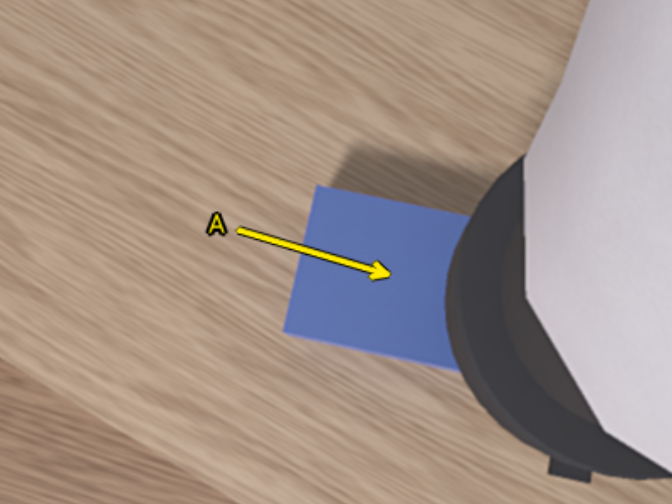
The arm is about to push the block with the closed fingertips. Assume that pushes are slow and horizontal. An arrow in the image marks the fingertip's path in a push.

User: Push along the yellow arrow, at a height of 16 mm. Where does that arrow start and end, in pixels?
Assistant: From (239, 230) to (386, 274)

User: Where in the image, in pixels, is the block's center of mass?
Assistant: (396, 282)

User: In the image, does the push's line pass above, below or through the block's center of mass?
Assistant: Through it

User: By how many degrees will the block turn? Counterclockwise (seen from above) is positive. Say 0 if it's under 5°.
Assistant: 0
